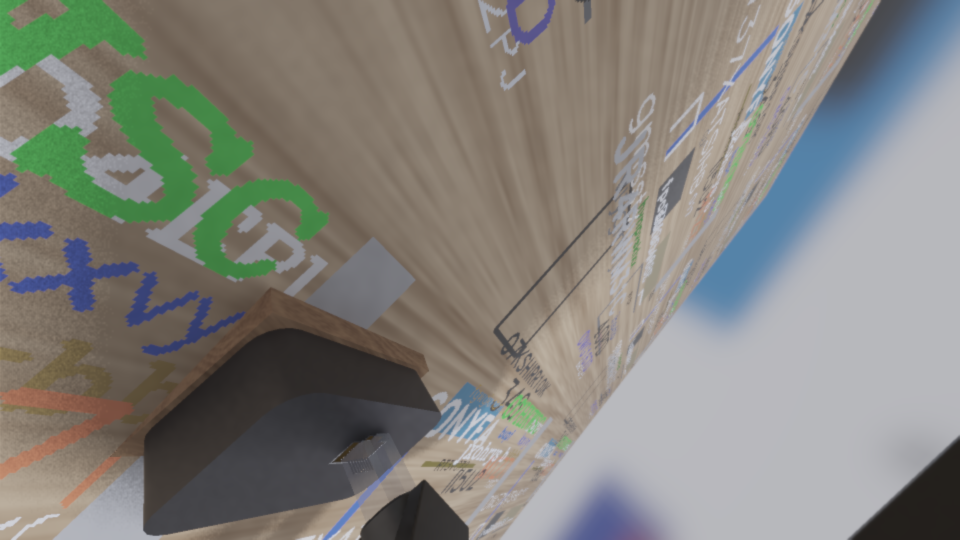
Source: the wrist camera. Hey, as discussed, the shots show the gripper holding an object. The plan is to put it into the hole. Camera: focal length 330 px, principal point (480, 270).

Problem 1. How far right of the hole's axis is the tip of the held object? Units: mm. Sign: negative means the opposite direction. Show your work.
Leading end at (366, 447), hole at (359, 451)
Gap along the axis ≈ 0.5 mm
Pushed straight in, it lands at (366, 446)
Its miss has a component of 8.2 px right
Scale that way ≈ 4.58 px/mm
Offset = 8.2 / 4.58 = 1.8 mm
So: 1.8
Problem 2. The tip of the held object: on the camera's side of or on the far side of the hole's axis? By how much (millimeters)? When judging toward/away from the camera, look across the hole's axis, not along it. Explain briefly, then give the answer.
Leading end at (366, 447), hole at (359, 451)
Gap along the axis ≈ 0.5 mm
Pushed straight in, it lands at (366, 446)
Its miss has a component of 1.6 px towards the camera
Scale that way ≈ 1.55 px/mm
Offset = 1.6 / 1.55 = 1.0 mm
So: Camera's side, 1.0 mm
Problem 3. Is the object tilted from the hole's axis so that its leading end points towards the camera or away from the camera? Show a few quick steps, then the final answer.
If it were straight, the object would be seen about 69° from end-on
It's seen about 71° from end-on
Its tail end leans 71 - 69 = 2° away from the camera, so its leading end points towards the camera
So: Towards
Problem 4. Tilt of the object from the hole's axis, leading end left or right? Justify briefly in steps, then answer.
Leading end at (366, 447)
10 mm back along its center line: (384, 486)
If it were straight, that would be at (382, 486)
The difference has a component of 1.8 px right
At about 4.93 px/mm, that's 1.8 / 4.93 = 0.4 mm
Its tail end leans asin(0.4 / 10) = 2° that way, so its leading end points left
So: Left
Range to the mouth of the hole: 9.9 cm
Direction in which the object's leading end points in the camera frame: [-0.59, -0.62, 0.52]
